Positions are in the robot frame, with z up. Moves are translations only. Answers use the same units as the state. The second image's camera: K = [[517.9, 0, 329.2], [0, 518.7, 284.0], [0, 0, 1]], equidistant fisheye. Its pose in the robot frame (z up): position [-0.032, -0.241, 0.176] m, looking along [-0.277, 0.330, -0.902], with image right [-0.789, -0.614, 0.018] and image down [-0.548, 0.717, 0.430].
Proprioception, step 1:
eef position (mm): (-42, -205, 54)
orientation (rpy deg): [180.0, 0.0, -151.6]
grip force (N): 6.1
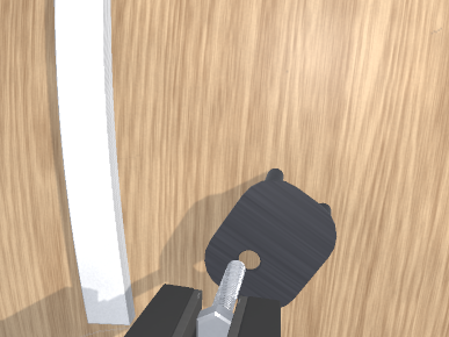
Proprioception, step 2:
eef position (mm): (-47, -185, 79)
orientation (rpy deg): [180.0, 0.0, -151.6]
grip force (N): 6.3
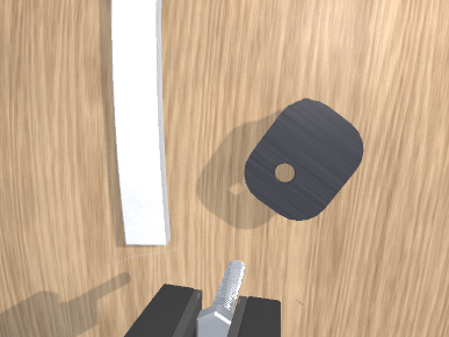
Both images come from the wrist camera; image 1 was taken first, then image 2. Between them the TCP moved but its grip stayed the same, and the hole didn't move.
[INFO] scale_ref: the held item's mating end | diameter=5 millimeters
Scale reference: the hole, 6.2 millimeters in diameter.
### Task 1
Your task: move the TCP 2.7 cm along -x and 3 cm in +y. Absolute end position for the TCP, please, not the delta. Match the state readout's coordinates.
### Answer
(-74, -155, 79)
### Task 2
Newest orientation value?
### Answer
[180.0, 0.0, -151.6]
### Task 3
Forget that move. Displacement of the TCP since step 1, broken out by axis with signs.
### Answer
(-5, 20, 25)
